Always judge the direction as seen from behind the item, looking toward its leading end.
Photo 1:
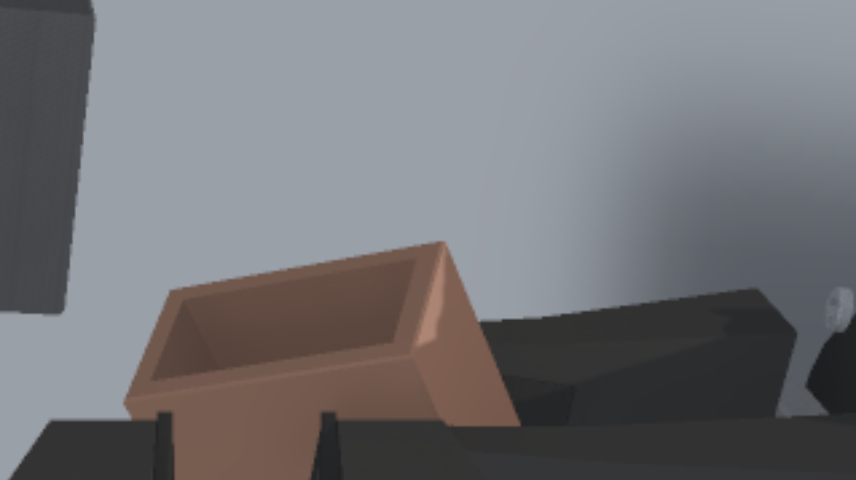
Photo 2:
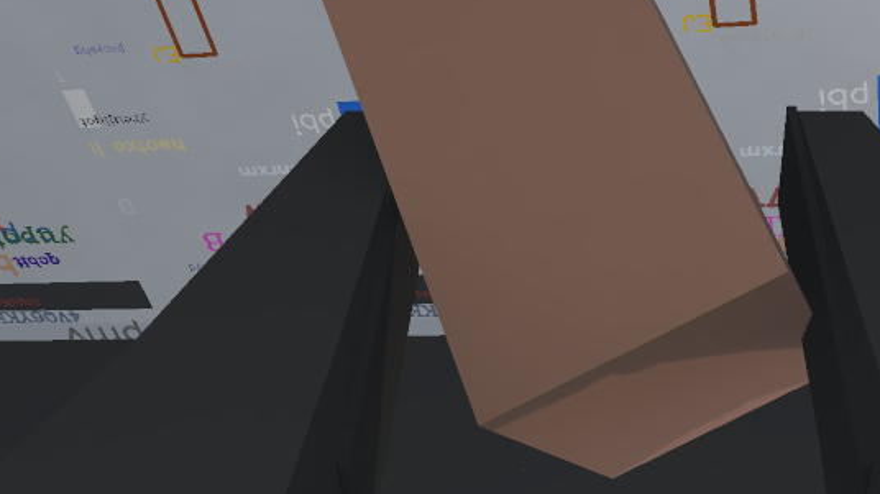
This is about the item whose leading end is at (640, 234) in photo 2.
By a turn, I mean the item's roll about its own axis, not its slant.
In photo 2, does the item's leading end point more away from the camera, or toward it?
Away
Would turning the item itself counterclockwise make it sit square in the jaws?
No
